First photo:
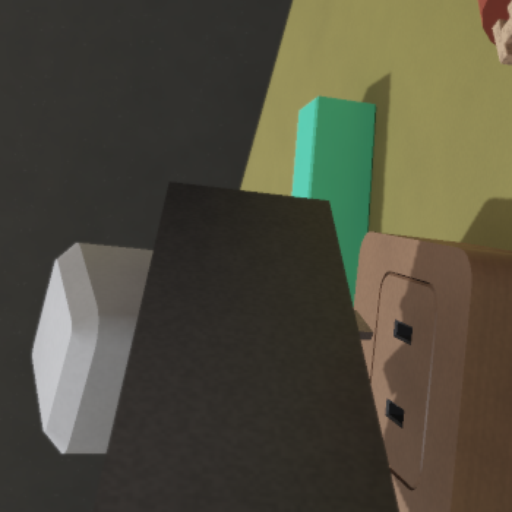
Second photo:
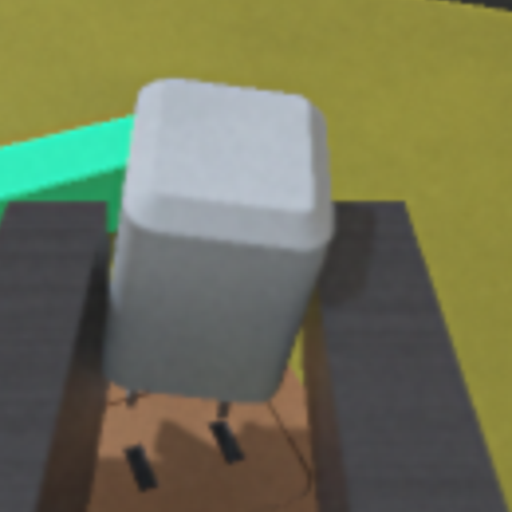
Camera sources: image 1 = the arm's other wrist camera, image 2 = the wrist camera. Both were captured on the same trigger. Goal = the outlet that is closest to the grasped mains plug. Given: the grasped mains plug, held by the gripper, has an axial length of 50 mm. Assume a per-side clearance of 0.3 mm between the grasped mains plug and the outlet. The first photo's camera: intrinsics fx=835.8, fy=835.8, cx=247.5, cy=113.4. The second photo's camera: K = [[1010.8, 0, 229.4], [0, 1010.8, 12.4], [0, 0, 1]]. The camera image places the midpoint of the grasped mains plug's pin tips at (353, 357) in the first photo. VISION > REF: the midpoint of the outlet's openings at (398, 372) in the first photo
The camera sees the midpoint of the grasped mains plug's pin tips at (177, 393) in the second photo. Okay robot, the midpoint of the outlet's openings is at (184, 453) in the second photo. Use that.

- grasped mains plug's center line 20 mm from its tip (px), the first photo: (242, 352)
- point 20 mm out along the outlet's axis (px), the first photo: (277, 361)
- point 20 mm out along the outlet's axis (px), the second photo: (191, 344)
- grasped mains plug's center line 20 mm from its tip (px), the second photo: (197, 306)
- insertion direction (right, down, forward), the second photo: [-0.06, 0.90, 0.43]
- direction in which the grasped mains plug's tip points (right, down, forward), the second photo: [-0.16, 0.79, 0.60]
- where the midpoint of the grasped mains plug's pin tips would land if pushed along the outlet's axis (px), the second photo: (175, 424)
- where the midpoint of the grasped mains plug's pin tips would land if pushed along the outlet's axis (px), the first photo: (387, 360)

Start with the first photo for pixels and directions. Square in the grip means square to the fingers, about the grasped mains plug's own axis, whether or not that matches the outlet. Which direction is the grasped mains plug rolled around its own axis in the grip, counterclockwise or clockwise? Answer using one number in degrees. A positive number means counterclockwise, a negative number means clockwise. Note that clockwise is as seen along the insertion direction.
-2

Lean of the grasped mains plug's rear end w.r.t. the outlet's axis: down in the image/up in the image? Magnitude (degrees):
2 degrees down

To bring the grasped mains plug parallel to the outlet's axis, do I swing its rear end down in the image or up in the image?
up

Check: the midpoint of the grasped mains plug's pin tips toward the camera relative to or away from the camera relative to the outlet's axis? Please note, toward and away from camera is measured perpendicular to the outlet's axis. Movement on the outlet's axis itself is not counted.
away

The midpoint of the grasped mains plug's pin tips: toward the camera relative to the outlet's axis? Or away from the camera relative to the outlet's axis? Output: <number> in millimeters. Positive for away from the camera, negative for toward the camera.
5

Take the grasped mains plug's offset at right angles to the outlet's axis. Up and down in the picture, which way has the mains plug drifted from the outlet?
Up

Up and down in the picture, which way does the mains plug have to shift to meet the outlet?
Down

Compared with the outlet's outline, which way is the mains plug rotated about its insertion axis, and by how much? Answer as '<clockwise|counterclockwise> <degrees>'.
clockwise 24

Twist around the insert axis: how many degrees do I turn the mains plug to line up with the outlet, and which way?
24°, counterclockwise

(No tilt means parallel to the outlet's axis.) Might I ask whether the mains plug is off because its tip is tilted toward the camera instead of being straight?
No

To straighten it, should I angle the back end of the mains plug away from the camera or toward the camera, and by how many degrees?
Away from the camera, 13 degrees
